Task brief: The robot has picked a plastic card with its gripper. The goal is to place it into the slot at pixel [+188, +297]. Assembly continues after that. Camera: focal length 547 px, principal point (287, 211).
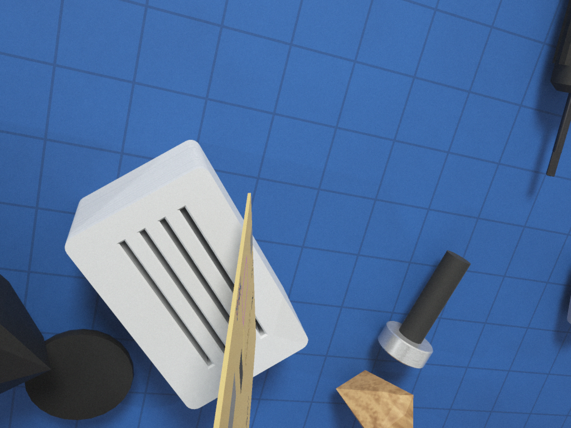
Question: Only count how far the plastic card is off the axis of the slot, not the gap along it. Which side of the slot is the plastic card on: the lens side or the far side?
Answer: the lens side
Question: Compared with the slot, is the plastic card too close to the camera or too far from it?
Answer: Too close
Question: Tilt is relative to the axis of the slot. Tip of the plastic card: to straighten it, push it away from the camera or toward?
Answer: Away
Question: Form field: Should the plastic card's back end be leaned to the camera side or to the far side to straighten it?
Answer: The back end should be leaned 5° to the camera side.
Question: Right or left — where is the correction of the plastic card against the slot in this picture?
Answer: Left
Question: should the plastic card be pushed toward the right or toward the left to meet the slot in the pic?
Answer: toward the left
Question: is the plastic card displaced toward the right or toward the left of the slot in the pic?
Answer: toward the right
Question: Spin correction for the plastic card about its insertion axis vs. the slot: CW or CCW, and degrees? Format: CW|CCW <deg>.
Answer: CCW 26
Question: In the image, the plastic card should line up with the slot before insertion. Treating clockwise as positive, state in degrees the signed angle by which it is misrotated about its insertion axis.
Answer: +26°
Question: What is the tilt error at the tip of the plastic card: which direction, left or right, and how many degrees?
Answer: Right, 15°
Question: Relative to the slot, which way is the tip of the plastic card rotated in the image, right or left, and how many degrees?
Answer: Right, 15 degrees
